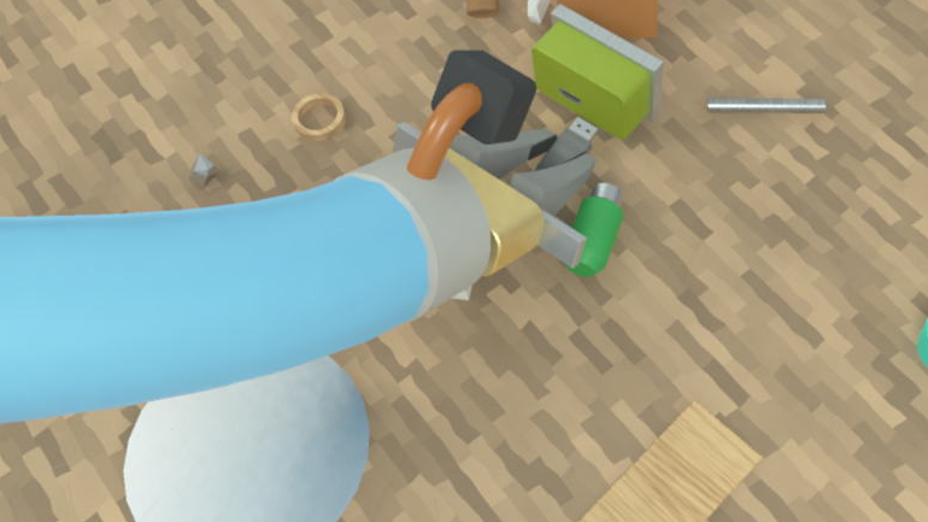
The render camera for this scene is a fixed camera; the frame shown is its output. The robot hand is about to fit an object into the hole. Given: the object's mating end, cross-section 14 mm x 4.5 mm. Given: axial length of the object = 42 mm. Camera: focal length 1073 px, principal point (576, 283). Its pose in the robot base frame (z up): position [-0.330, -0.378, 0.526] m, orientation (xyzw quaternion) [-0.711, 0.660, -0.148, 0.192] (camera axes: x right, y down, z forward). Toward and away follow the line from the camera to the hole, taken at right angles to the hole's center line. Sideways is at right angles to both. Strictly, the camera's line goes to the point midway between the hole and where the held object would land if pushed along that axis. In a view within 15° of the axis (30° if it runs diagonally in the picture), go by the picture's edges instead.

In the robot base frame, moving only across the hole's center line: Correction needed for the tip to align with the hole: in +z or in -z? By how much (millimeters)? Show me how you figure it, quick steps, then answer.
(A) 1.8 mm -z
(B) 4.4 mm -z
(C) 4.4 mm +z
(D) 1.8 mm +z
Move right ≈ -17.8 mm, along [-0.48, -0.76, -0.44]
Move away from the camera ≈ 6.7 mm, along [0.24, 0.37, -0.90]
z: -17.8 × -0.44 + 6.7 × -0.9 = 1.8 mm
Answer: D
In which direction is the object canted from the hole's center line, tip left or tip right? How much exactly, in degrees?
left, 6°
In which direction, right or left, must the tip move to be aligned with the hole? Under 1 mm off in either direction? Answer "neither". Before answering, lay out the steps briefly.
Tip at (588, 124), hole at (570, 96)
Gap along the axis ≈ 7.9 mm
Pushed straight in, it lands at (597, 114)
Its miss has a component of 32.1 px right
Scale that way ≈ 1.8 px/mm
Offset = 32.1 / 1.8 = 17.8 mm
Answer: left
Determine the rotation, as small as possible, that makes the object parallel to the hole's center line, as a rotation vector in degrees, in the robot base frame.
[7, 11, 0]
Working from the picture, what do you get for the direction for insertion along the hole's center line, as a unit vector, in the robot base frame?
[0.84, -0.54, 0.00]
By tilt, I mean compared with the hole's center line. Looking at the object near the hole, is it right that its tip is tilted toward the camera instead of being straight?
Yes
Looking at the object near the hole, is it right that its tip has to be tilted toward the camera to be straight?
No
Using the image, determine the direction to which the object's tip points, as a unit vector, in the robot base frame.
[0.82, -0.53, 0.22]
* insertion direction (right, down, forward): [0.61, -0.71, 0.35]
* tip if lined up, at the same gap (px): (561, 105)
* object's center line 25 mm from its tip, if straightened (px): (561, 154)
